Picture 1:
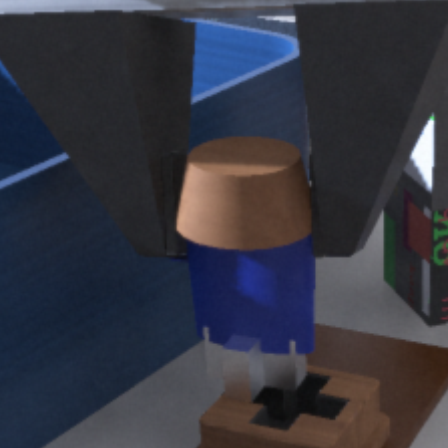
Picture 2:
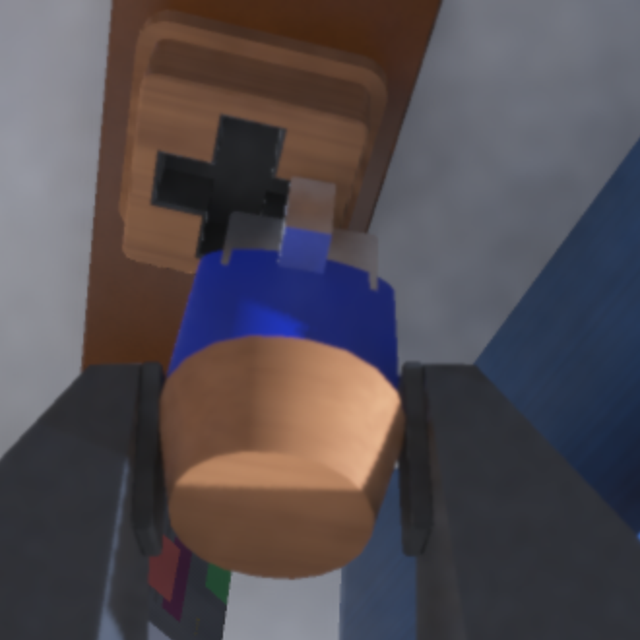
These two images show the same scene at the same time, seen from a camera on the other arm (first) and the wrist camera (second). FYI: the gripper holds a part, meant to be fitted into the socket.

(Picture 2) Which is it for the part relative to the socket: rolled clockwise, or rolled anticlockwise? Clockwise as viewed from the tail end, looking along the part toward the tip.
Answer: Anticlockwise

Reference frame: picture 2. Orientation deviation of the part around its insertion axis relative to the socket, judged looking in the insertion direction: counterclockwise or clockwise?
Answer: counterclockwise

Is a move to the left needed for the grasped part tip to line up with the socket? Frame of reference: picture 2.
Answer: Yes

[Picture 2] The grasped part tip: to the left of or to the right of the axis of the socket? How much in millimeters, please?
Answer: 8.5 mm right

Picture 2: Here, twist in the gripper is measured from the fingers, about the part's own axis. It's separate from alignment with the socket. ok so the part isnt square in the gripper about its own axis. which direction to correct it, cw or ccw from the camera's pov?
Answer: ccw

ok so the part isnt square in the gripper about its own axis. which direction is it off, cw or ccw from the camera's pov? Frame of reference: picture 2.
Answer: cw

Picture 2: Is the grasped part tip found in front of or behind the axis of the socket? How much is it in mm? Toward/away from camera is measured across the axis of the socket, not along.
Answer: 4.0 mm behind

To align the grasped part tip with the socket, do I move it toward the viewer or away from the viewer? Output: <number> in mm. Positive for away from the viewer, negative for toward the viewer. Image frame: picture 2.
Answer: -4.0
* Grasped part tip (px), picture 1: (257, 377)
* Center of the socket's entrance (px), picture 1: (291, 399)
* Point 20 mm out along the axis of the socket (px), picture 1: (287, 304)
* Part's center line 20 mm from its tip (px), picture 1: (251, 284)
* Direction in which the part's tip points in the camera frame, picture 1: [-0.01, 0.86, 0.51]
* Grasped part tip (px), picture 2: (301, 239)
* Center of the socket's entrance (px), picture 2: (238, 197)
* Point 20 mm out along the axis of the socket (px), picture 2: (218, 300)
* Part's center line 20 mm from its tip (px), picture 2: (290, 345)
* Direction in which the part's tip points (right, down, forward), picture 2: [0.08, -0.73, 0.68]
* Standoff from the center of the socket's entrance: 1.0 mm
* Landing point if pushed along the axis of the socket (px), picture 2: (302, 235)
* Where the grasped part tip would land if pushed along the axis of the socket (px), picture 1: (257, 381)

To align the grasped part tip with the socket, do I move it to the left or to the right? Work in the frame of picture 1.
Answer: Right

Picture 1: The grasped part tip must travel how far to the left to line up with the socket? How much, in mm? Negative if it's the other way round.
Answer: -6.3
